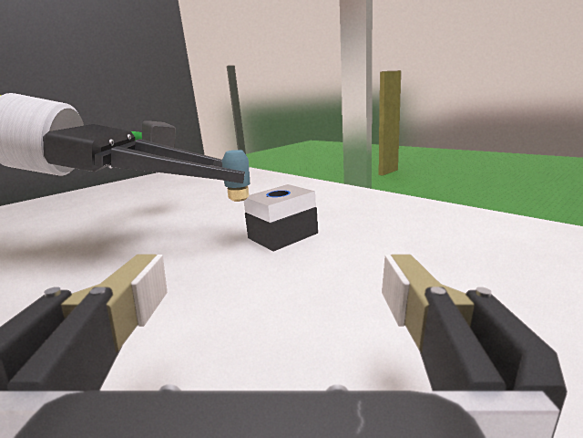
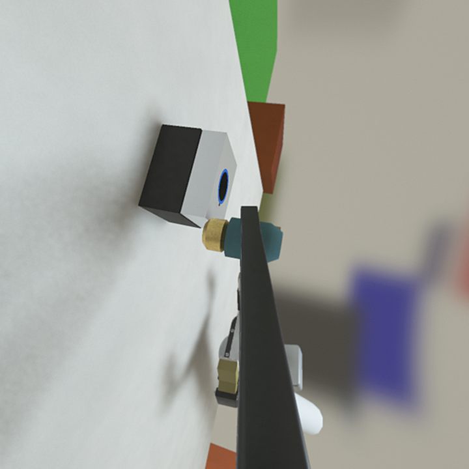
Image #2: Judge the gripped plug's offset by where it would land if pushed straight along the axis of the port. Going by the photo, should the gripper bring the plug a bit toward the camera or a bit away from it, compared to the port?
A bit away from the camera, 22 mm.

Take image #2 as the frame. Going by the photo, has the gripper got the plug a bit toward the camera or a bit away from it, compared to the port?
A bit toward the camera, 22 mm.

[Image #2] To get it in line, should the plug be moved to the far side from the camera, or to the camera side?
To the far side from the camera, 22 mm.

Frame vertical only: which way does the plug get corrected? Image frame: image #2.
Toward the top
